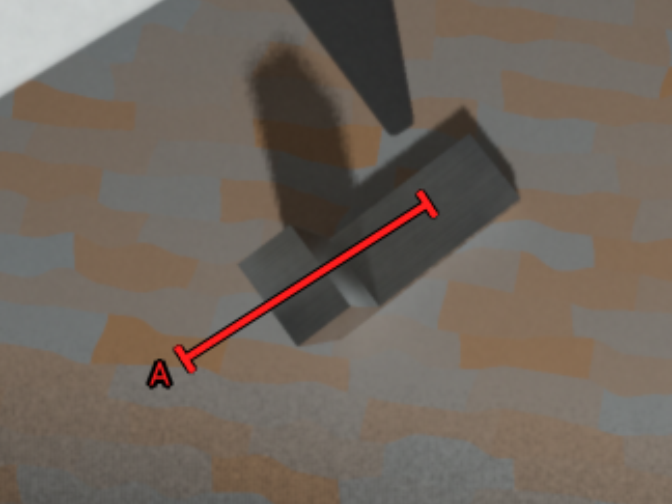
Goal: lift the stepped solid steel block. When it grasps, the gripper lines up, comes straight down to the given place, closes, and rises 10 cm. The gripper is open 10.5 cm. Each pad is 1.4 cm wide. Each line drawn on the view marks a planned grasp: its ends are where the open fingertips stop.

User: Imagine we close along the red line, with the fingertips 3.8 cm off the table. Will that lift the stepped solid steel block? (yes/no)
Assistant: yes
